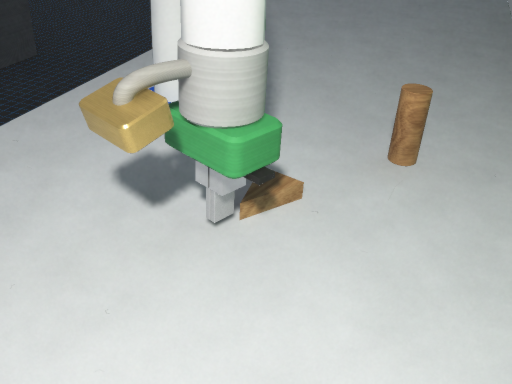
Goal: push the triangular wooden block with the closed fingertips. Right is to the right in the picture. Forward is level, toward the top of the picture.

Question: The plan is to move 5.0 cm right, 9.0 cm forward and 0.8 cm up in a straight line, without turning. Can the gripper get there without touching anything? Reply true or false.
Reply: false
